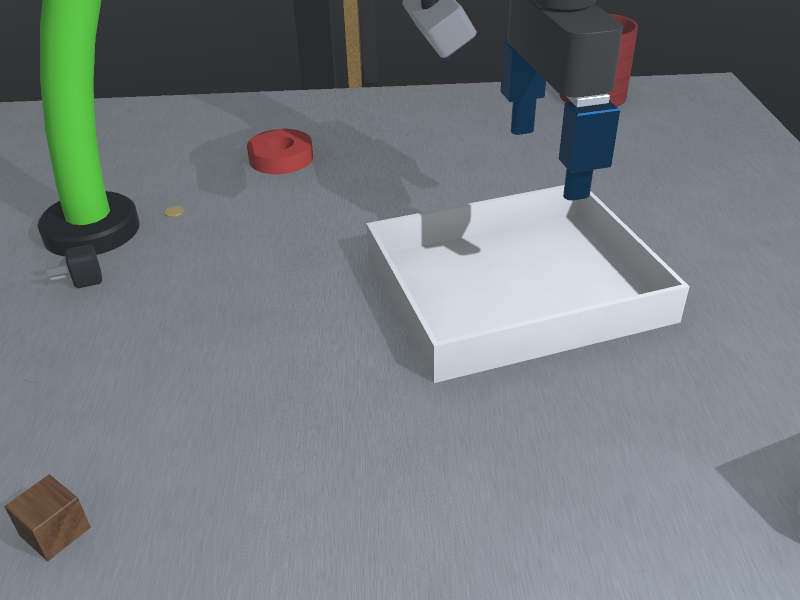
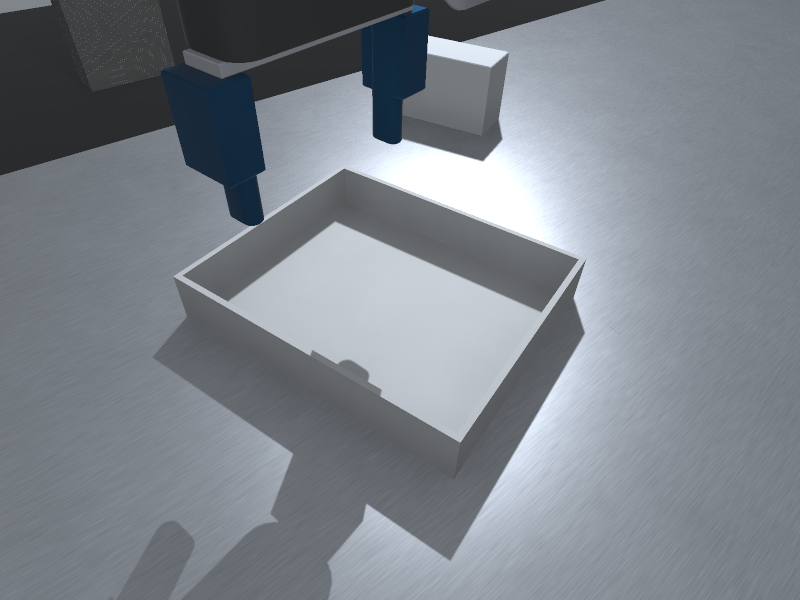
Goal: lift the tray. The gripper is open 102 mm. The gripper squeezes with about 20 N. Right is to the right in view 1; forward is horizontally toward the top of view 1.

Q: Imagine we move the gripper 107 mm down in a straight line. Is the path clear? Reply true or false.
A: false
